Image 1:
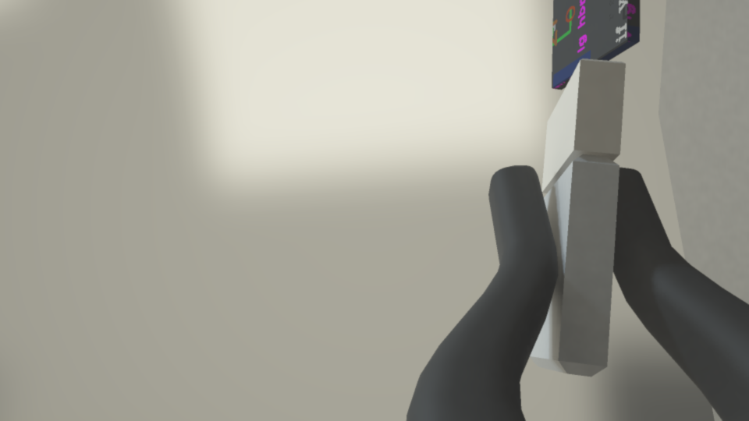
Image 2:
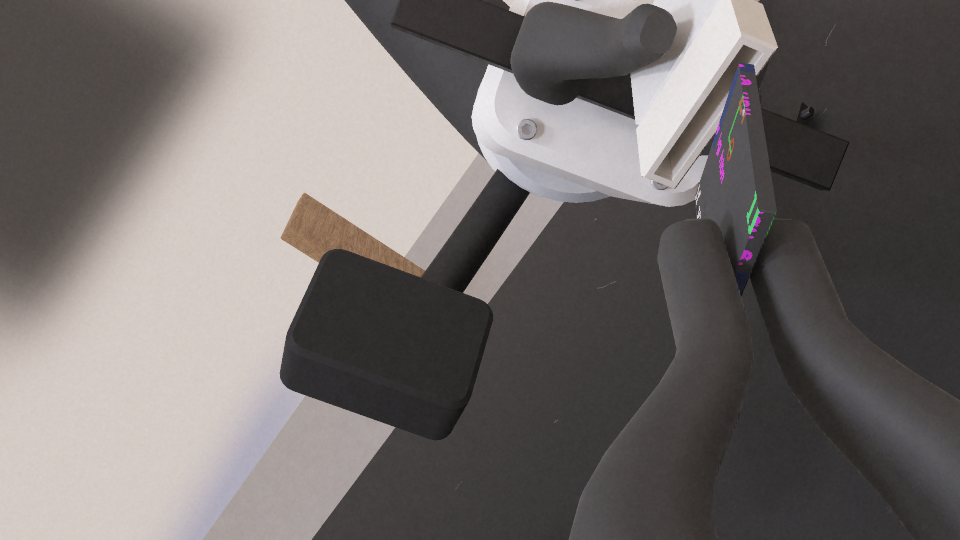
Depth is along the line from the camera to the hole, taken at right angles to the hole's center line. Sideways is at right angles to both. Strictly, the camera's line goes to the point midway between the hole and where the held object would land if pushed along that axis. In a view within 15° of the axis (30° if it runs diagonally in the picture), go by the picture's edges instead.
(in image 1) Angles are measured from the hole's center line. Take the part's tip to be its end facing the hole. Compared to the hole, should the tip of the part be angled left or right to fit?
Left.
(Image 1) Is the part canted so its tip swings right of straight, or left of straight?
Right
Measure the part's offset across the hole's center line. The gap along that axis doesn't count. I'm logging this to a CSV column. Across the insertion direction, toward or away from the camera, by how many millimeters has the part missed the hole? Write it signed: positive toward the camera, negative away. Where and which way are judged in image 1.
-1
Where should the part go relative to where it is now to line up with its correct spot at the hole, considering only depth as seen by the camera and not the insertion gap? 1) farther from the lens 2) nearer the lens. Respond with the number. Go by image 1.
2
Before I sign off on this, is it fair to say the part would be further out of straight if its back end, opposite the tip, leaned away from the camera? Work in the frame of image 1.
No
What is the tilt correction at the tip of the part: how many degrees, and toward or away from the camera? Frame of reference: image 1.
3° toward the camera
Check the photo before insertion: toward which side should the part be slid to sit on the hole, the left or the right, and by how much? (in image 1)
The left, 1 mm
